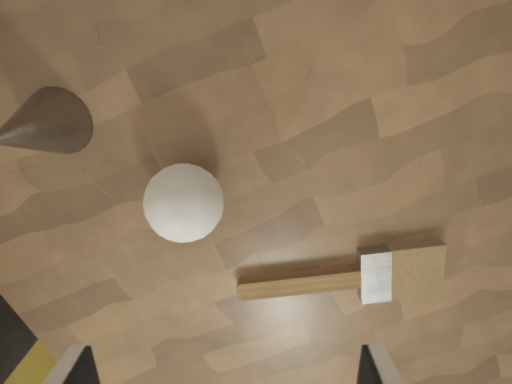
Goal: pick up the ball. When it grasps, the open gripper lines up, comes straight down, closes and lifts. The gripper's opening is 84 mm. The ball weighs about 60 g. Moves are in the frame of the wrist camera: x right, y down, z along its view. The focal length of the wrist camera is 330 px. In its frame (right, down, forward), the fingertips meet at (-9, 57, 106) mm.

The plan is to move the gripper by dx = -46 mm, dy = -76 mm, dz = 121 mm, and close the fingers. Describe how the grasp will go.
It slips out as the fingers close.

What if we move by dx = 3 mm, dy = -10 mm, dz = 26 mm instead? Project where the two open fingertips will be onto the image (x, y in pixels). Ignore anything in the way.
(136, 307) and (345, 306)
